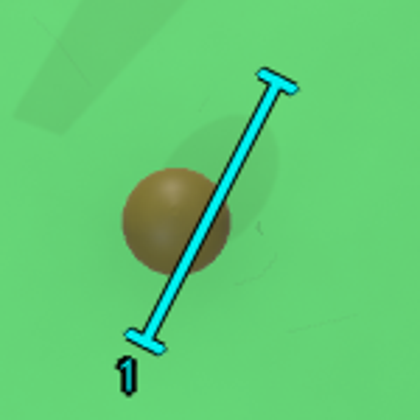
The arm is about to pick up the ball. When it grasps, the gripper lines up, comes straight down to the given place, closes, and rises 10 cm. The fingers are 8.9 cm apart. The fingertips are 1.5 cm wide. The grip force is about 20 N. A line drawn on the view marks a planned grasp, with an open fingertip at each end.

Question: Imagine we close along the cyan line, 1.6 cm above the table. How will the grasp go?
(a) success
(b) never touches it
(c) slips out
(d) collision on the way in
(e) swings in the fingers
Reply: a
